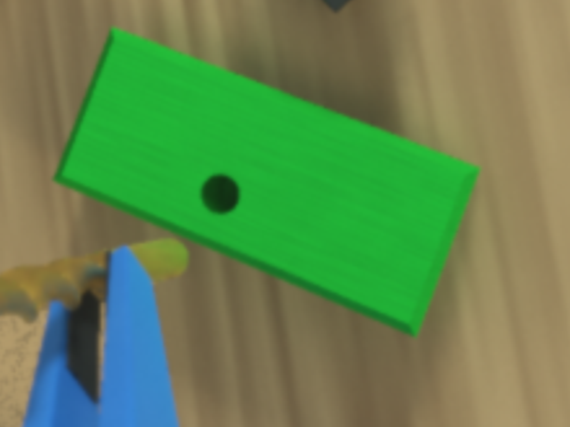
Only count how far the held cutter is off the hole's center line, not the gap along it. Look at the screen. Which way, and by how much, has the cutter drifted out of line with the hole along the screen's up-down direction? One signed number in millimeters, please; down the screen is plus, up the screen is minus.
+7.7 mm

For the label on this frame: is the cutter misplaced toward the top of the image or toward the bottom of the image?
Bottom

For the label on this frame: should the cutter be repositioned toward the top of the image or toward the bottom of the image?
Top

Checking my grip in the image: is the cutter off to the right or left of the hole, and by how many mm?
Right, 0.7 mm
